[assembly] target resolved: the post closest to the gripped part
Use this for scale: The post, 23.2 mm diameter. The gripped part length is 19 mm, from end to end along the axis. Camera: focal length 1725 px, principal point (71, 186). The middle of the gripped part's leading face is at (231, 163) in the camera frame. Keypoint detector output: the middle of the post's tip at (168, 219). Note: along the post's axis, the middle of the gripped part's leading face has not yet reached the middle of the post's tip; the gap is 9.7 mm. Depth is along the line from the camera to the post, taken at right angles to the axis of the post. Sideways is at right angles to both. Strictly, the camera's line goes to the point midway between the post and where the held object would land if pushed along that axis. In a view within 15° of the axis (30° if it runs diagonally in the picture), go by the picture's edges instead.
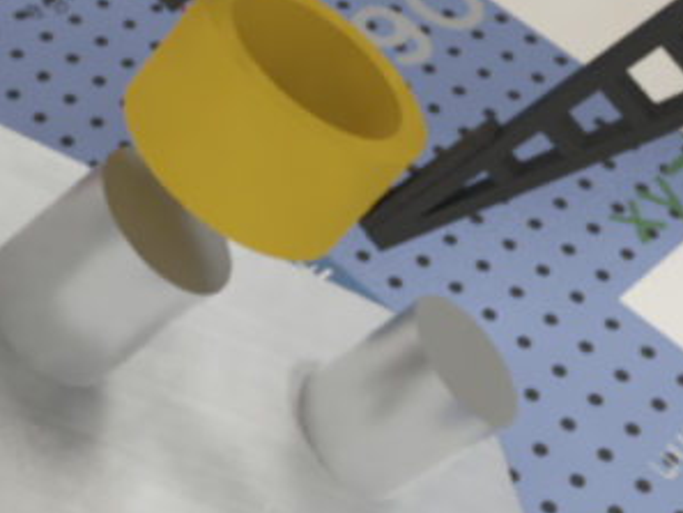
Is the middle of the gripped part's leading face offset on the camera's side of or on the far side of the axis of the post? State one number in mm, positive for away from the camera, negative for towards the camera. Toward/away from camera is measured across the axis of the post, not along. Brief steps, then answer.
Leading end at (231, 163), post at (168, 219)
Gap along the axis ≈ 9.7 mm
Pushed straight on, it lands at (180, 203)
Its miss has a component of 19.5 px away from the camera
Scale that way ≈ 3.74 px/mm
Offset = 19.5 / 3.74 = 5.2 mm
Final answer: +5.2

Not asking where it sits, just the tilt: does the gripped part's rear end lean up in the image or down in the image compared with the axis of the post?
up

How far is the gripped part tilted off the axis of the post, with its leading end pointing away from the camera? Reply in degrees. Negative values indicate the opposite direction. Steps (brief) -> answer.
If it were straight, the gripped part would be seen about 63° from end-on
It's seen about 62° from end-on
Its rear end leans 63 - 62 = 1° towards the camera, so its leading end points away from the camera
Final answer: +1

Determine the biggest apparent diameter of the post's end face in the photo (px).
176 px

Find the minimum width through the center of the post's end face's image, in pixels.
88 px

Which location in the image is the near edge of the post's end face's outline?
(132, 248)

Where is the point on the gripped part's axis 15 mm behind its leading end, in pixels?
(300, 82)

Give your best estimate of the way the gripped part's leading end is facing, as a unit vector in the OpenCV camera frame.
[-0.53, 0.67, 0.53]

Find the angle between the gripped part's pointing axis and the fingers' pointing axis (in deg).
10°
